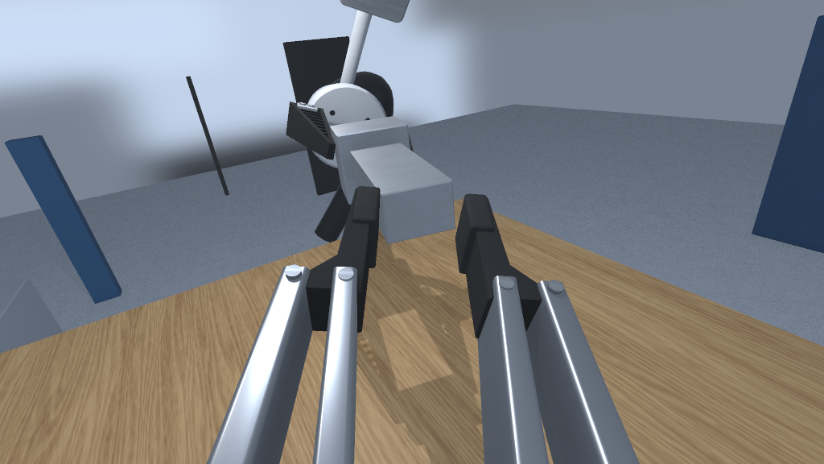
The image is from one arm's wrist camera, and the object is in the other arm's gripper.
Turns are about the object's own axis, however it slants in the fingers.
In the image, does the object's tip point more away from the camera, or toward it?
toward
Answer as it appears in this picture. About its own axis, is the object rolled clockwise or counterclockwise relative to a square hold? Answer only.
counterclockwise
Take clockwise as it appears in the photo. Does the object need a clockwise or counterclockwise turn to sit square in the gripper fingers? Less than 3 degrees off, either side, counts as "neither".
clockwise
